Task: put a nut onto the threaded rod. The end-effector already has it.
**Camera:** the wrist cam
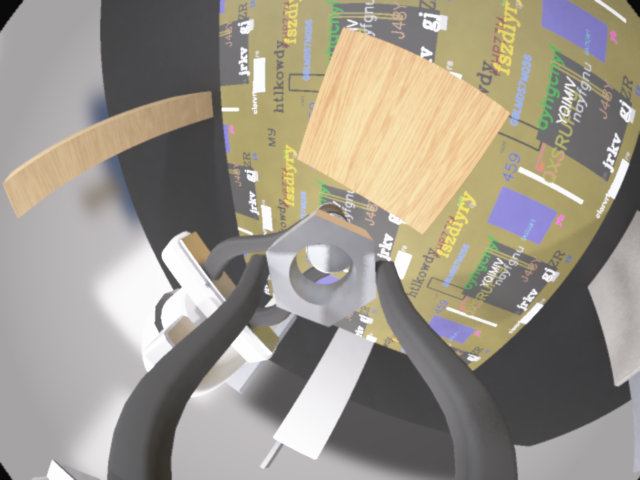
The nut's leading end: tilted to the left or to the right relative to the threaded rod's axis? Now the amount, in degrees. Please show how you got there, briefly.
Leading end at (323, 258)
20 mm back along its center line: (322, 275)
If it were straight, that would be at (323, 275)
The difference has a component of 0.9 px to the left
At about 2.75 px/mm, that's 0.9 / 2.75 = 0.3 mm
Its back end leans asin(0.3 / 20) = 1° that way, so its leading end points to the right
So: 1° right
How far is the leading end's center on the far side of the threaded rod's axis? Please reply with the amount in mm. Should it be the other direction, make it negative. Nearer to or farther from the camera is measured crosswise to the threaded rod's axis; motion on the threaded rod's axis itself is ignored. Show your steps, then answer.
Leading end at (323, 258), threaded rod at (332, 249)
Gap along the axis ≈ 2.6 mm
Pushed straight on, it lands at (324, 257)
Its miss has a component of 7.0 px further from the camera
Scale that way ≈ 2.13 px/mm
Offset = 7.0 / 2.13 = 3.3 mm
So: 3.3
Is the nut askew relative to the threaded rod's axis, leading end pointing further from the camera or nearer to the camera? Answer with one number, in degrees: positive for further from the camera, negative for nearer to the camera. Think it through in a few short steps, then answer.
Leading end at (323, 258)
20 mm back along its center line: (322, 275)
If it were straight, that would be at (323, 275)
The difference has a component of 0.1 px nearer to the camera
At about 2.55 px/mm, that's 0.1 / 2.55 = 0.0 mm
Its back end leans asin(0.0 / 20) = 0° that way
So: 0
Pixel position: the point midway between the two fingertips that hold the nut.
(322, 264)
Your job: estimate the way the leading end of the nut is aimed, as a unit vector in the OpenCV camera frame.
[0.02, -0.26, 0.97]
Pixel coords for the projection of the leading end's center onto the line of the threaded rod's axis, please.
(332, 251)
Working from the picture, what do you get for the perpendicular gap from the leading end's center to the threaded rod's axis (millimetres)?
5.0
